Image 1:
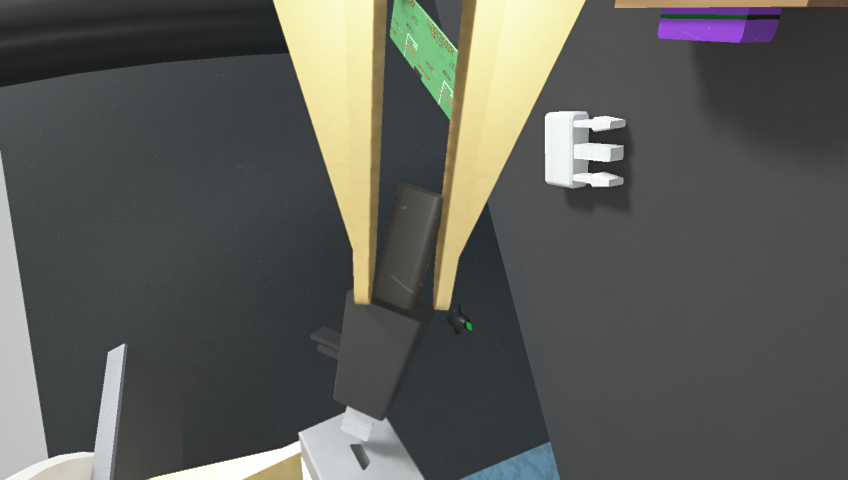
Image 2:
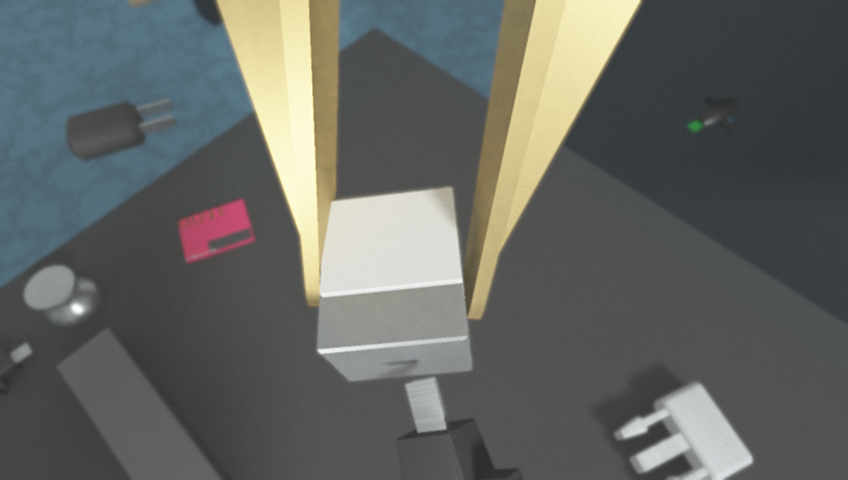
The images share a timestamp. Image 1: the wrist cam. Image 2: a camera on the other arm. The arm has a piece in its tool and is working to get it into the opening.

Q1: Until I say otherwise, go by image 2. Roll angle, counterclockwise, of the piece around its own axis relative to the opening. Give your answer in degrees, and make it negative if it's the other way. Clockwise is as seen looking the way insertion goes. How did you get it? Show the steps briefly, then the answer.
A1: Across its leading end, its midline runs from (408, 382) to (435, 377)
Matched to the opening, that would run from (403, 385) to (439, 374)
So it's rolled about 37° counterclockwise
So: 37
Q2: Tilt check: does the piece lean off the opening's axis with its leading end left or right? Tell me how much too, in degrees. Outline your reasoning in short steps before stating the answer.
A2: Leading end at (421, 380)
10 mm back along its center line: (441, 453)
If it were straight, that would be at (426, 457)
The difference has a component of 16.8 px right
At about 7.55 px/mm, that's 16.8 / 7.55 = 2.2 mm
Its back end leans asin(2.2 / 10) = 13° that way, so its leading end points left
So: 13° left
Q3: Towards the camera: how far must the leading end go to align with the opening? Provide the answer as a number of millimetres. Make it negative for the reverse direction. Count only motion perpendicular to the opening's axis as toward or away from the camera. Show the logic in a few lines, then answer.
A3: Image 2: leading end at (421, 380), opening at (401, 362)
Image 1: leading end at (355, 433), opening at (360, 455)
Let g be the gap along the axis, d the offset away from image 2's camera, and s the offset to the right in image 2
s ≈ 2.7 mm
In image 2 it looks 2.5 mm out along the axis: 0.96 g + 0.28 d - 0.01 s = 2.5
In image 1 it looks -0.9 mm across the axis (right is positive): 0.95 d - 0.32 s = -0.9
Solving: g = 2.6 mm, d = 0.0 mm
So: 0.0
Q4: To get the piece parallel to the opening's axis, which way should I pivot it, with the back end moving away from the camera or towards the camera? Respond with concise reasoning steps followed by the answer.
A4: If it were straight, the piece would be seen about 76° from end-on
It's seen about 95° from end-on
Its back end leans 95 - 76 = 19° away from the camera, so its leading end points towards the camera
So: Towards
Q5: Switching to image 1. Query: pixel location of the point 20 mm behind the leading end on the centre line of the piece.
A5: (383, 334)
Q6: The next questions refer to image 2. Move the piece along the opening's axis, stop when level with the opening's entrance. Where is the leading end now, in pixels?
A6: (420, 361)
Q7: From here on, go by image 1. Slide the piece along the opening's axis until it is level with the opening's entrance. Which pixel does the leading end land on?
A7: (355, 442)
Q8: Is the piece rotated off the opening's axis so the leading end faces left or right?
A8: Left
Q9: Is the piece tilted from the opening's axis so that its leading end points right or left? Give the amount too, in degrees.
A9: 13° left
